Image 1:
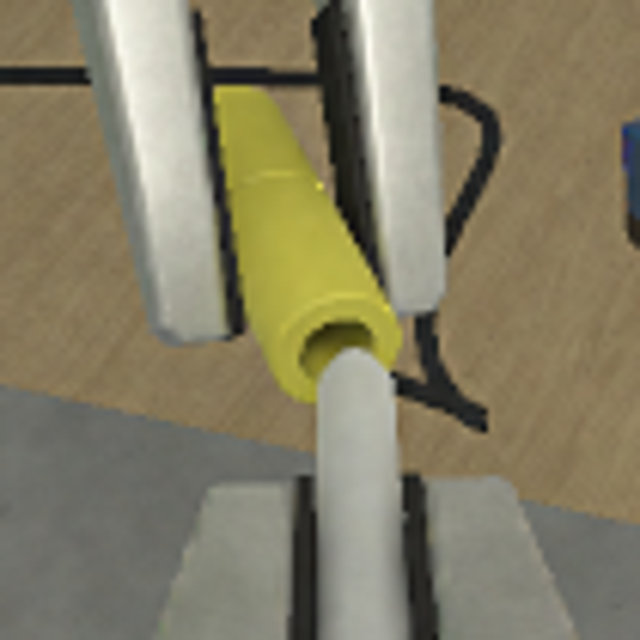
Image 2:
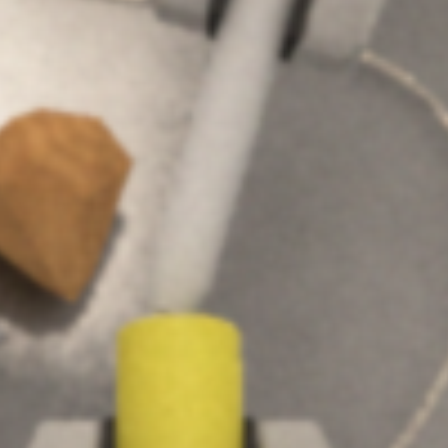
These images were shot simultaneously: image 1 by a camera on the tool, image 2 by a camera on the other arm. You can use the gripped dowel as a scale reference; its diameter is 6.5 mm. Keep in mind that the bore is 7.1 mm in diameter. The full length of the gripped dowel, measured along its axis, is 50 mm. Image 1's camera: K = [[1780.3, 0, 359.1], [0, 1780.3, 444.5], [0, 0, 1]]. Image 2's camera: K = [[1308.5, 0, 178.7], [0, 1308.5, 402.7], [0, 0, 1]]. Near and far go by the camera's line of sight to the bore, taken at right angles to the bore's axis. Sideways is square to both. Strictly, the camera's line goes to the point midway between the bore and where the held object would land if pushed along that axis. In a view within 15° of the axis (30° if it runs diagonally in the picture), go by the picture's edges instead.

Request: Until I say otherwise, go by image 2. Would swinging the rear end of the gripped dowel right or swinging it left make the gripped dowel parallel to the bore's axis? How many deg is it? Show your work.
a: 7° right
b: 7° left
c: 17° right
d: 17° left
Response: Leading end at [168, 313]
30 mm back along its center line: [253, 27]
If it were straight, that would be at [167, 41]
The difference has a component of 84.4 px right
At about 9.73 px/mm, that's 84.4 / 9.73 = 8.7 mm
Its rear end leans asin(8.7 / 30) = 17° that way, so its leading end points left
=> d
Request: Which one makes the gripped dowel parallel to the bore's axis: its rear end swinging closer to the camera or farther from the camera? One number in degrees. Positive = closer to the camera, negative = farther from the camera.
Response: -13
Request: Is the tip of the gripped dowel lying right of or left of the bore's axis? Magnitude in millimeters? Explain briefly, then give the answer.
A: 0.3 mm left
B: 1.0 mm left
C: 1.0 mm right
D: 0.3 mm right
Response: Leading end at [168, 313], bore at [178, 332]
Gap along the axis ≈ 2.2 mm
Pushed straight in, it lands at [168, 334]
Its miss has a component of 9.8 px left
Scale that way ≈ 10.08 px/mm
Offset = 9.8 / 10.08 = 1.0 mm
=> B
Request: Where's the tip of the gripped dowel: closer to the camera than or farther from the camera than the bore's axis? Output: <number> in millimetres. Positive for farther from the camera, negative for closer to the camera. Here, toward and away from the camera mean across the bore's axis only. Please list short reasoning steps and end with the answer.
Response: Image 2: leading end at [168, 313], bore at [178, 332]
Image 1: leading end at [355, 371], bore at [337, 352]
Let g be the gap along the axis, d the offset away from image 2's camera, and s the offset to the right in image 2
s ≈ -1.0 mm
In image 2 it looks 1.9 mm out along the axis: 0.96 g - 0.29 d = 1.9
In image 1 it looks 2.2 mm out along the axis: 0.64 g + 0.7 d - 0.32 s = 2.2
Solving: g = 2.2 mm, d = 0.7 mm
=> 0.7
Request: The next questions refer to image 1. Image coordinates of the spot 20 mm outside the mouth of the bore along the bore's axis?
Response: [409, 494]
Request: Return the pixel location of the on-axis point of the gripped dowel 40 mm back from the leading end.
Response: [362, 611]
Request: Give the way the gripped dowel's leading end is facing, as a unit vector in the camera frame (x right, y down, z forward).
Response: [-0.02, -0.45, 0.89]
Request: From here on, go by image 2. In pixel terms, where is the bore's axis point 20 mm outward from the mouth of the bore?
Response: [177, 145]
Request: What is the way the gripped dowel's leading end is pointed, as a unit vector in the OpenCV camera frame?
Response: [-0.28, 0.96, -0.02]
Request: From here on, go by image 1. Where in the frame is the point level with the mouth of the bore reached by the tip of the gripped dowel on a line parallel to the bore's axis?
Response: [347, 357]
